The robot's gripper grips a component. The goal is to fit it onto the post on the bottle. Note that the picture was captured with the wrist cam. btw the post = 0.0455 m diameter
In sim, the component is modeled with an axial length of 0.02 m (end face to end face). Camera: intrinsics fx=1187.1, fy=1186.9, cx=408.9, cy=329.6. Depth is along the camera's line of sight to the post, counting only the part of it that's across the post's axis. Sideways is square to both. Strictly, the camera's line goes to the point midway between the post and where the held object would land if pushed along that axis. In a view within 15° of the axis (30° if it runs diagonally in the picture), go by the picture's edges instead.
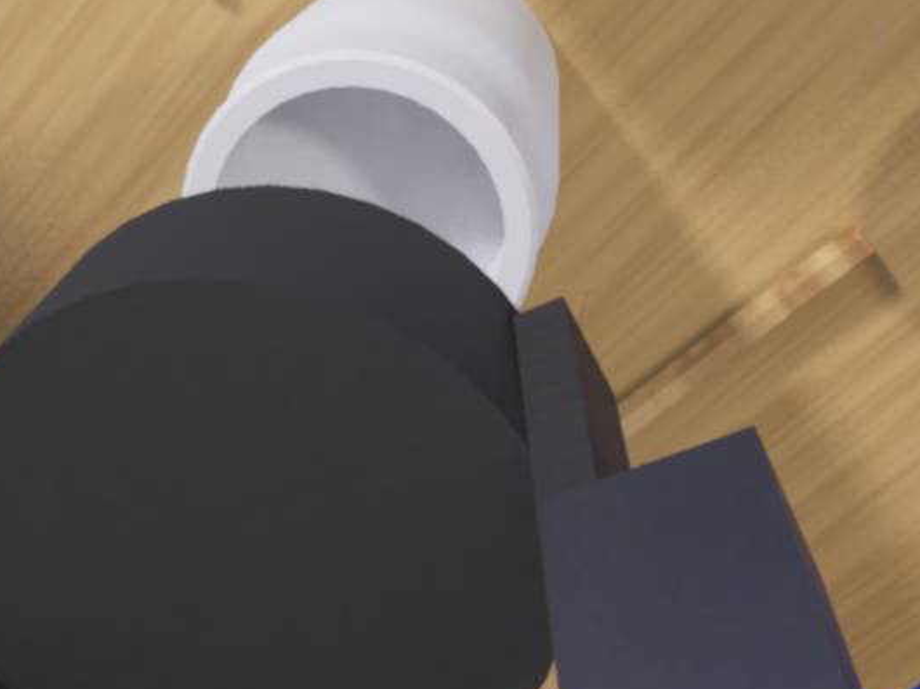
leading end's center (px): (290,443)
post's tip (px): (356,234)
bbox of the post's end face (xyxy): [187, 59, 530, 389]
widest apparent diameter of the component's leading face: 547 px
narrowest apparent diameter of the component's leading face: 460 px
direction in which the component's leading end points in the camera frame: [0.10, -0.43, 0.90]
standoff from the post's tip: 43.8 mm
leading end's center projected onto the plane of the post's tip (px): (362,276)
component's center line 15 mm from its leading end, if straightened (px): (252,532)

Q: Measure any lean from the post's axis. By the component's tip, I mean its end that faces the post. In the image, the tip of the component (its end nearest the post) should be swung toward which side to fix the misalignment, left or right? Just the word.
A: right

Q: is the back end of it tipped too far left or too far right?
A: right

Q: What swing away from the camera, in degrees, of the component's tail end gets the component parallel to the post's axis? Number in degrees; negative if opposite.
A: -1.6

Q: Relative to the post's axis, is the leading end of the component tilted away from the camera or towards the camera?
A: towards

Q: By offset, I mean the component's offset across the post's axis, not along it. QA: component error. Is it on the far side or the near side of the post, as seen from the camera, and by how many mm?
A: Far side, 4.8 mm
